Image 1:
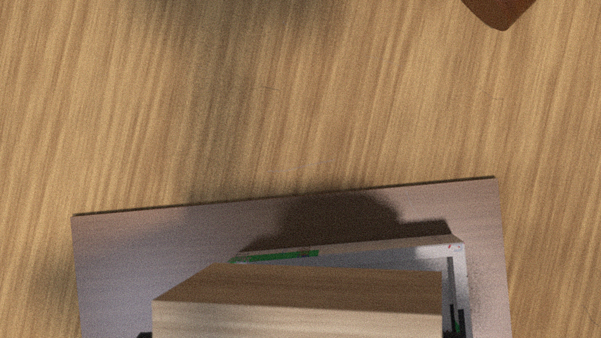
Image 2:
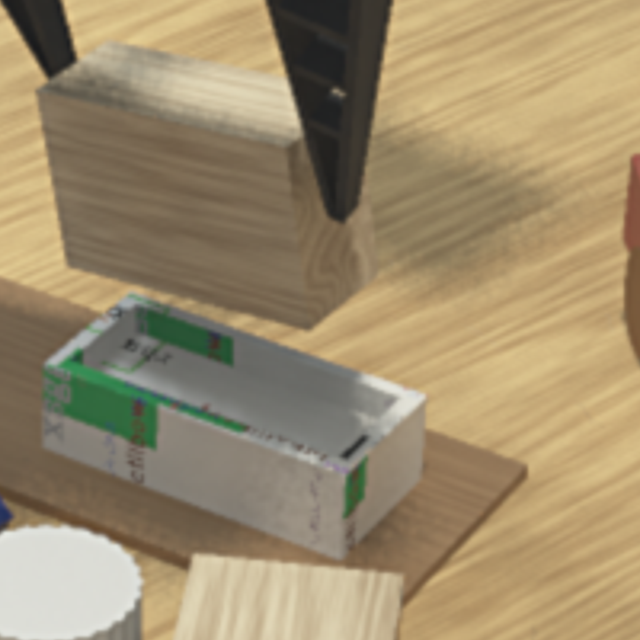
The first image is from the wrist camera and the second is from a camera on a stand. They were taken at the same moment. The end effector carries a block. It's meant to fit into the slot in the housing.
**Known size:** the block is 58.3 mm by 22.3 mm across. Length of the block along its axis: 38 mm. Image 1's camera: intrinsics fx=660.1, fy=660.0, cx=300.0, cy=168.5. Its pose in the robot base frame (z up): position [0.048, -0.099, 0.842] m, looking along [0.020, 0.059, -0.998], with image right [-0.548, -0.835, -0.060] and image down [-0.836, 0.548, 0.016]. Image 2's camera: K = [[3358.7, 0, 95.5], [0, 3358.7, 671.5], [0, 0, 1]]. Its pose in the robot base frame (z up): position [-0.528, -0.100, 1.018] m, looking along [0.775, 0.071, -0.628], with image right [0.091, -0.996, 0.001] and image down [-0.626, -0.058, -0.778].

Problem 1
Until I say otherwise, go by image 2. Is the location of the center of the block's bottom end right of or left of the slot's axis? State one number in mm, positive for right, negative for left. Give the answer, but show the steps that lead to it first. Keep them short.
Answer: Leading end at (220, 271), slot at (233, 378)
Gap along the axis ≈ 19.7 mm
Pushed straight in, it lands at (217, 358)
Its miss has a component of 16.8 px left
Scale that way ≈ 5.18 px/mm
Offset = 16.8 / 5.18 = 3.2 mm
Answer: -3.2

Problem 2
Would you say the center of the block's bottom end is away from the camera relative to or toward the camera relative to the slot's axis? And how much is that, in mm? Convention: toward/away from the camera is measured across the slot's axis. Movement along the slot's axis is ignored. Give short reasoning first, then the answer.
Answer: Image 2: leading end at (220, 271), slot at (233, 378)
Image 1: leading end at (324, 310), slot at (349, 307)
Let g be the gap along the axis, d the offset away from image 2's camera, and s the offset to the right in image 2
s ≈ -3.2 mm
In image 2 it looks 20.2 mm out along the axis: 0.83 g + 0.56 d = 20.2
In image 1 it looks 0.3 mm out along the axis: 0.22 g - 0.82 d - 0.52 s = 0.3
Solving: g = 19.7 mm, d = 6.9 mm
Answer: Away, 6.9 mm

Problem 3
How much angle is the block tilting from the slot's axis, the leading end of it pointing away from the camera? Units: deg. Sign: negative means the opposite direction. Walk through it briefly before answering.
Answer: If it were straight, the block would be seen about 58° from end-on
It's seen about 61° from end-on
Its tail end leans 61 - 58 = 3° away from the camera, so its leading end points toward the camera
Answer: -3

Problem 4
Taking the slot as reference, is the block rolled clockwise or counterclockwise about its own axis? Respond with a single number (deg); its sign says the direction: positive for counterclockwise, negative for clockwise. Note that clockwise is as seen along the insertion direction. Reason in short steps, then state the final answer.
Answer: Across its leading end, its midline runs from (102, 240) to (344, 303)
Matched to the slot, that would run from (93, 247) to (352, 296)
So it's rolled about 5° clockwise
Answer: -5

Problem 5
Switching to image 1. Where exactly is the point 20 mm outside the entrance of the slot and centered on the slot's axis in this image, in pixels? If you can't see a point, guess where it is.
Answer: (350, 325)

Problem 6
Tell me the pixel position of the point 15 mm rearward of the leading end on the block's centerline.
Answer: (312, 328)

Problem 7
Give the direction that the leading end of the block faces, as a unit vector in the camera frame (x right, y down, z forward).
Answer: [0.21, -0.07, 0.98]

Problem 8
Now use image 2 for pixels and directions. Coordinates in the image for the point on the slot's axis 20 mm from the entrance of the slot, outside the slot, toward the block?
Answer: (236, 290)

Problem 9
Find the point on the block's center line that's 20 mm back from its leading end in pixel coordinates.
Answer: (206, 178)

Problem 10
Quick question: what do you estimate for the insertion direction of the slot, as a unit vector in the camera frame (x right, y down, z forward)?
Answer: [0.00, 0.78, 0.63]

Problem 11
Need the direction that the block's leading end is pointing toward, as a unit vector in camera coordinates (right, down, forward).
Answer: [0.15, 0.80, 0.58]

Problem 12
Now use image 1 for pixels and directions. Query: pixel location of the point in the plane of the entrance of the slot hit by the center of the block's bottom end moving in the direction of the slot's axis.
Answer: (325, 294)

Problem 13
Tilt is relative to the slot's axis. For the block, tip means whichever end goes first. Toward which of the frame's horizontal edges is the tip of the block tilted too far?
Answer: Toward the top edge

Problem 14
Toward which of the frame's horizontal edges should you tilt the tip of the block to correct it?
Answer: Toward the bottom edge
